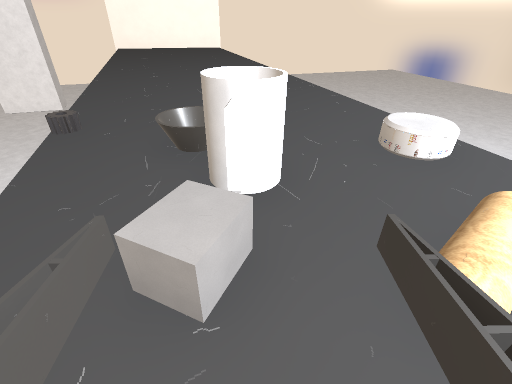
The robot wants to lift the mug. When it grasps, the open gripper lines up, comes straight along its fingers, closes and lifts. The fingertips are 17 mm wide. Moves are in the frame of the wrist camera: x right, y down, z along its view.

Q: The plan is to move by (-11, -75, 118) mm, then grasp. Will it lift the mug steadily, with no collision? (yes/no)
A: yes

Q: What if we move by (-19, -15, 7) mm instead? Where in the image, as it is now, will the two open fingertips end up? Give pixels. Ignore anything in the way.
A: (72, 194) and (329, 193)

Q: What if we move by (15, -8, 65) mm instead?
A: (188, 204) and (357, 204)
